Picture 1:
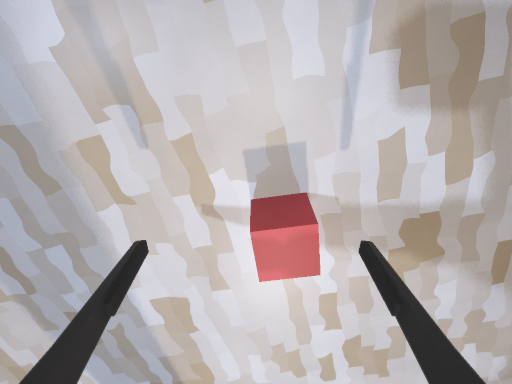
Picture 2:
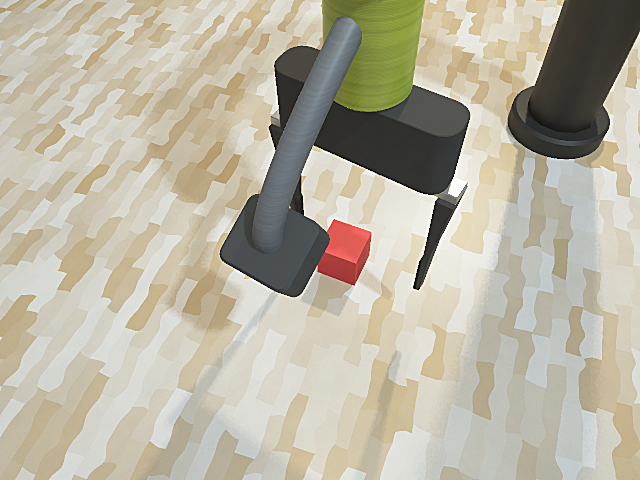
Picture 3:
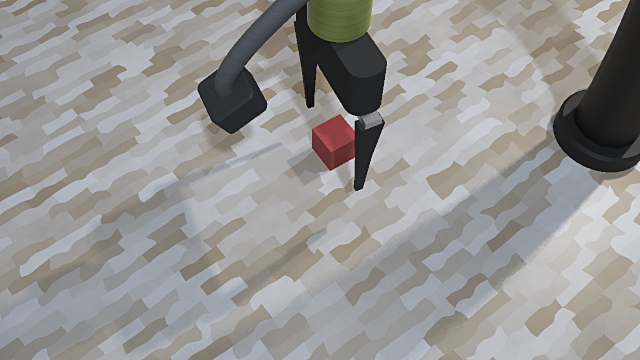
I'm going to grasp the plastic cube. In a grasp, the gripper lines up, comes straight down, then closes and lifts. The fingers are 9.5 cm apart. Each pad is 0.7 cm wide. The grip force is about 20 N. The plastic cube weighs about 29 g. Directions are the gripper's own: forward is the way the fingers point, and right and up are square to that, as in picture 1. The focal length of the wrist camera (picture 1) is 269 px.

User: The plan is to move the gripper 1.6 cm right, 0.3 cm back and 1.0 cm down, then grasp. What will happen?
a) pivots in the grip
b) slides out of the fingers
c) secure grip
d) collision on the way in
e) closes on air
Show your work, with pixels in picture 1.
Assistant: Open fingertips: (185, 266) and (392, 267)
Their height above the table: 4.1 cm
Way in: clear.
Between the pads: nothing. They close 0.9 cm short of it.
Answer: e
